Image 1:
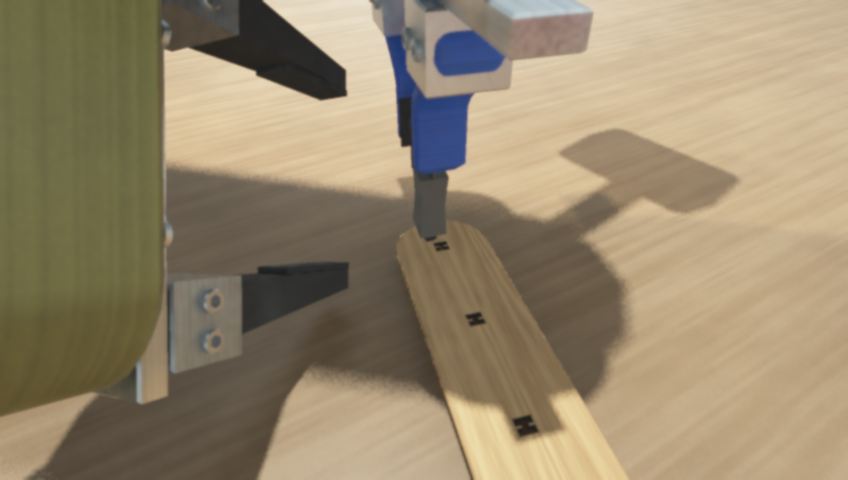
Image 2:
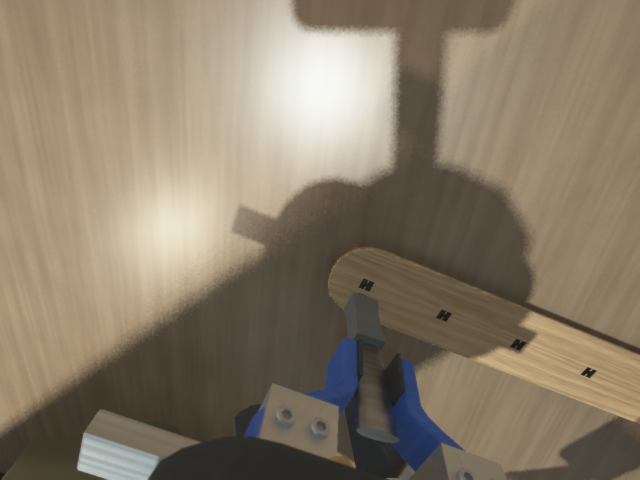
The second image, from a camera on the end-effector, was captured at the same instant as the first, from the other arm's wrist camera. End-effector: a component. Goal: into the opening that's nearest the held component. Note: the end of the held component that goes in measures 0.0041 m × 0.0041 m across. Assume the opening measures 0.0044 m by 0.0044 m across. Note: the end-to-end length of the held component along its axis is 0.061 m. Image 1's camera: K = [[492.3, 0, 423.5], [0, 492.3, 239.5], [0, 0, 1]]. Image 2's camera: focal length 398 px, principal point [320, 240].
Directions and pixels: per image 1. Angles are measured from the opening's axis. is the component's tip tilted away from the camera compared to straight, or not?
yes
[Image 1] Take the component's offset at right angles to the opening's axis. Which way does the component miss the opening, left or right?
left
